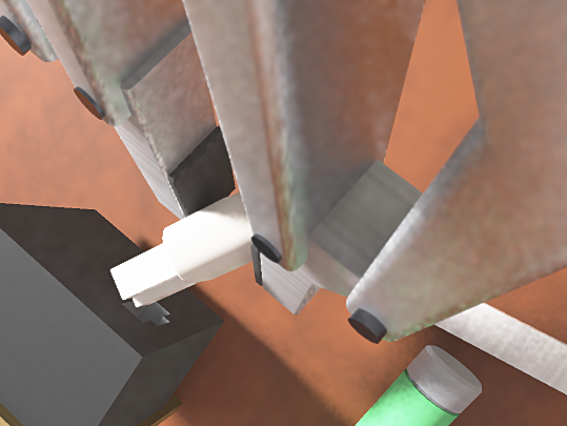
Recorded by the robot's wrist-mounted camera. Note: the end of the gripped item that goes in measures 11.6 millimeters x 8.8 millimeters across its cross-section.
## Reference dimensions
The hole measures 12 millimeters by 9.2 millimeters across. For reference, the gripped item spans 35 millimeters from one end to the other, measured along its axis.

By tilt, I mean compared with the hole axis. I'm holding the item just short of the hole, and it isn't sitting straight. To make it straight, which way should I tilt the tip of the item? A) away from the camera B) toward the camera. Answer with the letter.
B
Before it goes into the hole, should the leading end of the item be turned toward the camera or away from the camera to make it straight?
toward
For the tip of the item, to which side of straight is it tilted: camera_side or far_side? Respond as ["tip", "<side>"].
["tip", "far_side"]
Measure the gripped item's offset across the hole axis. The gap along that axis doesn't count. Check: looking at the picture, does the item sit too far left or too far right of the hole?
Too far left
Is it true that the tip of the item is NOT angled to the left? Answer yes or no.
no
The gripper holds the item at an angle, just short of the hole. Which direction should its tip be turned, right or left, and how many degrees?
Right, 27 degrees
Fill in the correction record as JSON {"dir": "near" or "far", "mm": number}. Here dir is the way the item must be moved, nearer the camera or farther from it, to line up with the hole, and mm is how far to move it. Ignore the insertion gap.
{"dir": "far", "mm": 9.5}
